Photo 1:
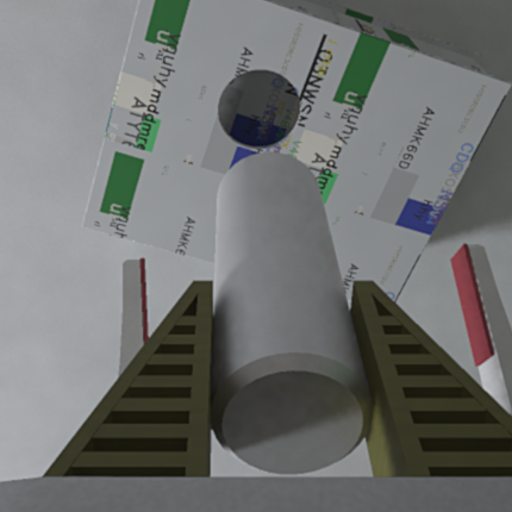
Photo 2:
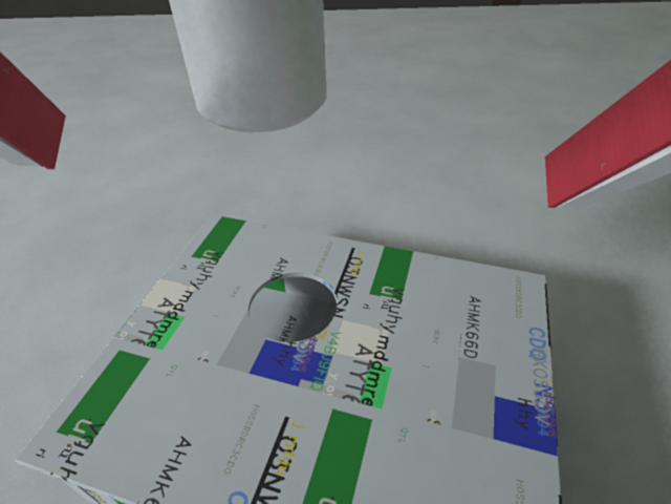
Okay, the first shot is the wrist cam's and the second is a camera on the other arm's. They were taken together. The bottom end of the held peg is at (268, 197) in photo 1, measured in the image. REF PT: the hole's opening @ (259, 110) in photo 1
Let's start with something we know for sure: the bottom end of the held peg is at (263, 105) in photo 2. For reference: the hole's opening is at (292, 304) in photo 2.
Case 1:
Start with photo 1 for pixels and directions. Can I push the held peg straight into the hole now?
Yes. It's lined up and straight, so push it straight in.
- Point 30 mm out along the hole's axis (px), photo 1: (262, 144)
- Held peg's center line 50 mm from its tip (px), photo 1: (279, 305)
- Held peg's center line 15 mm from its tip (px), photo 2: (252, 30)
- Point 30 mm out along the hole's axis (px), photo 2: (282, 234)
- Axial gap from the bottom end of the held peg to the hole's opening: 66.4 mm
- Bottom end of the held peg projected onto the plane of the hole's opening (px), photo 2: (292, 304)
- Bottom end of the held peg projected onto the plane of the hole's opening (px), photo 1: (259, 110)
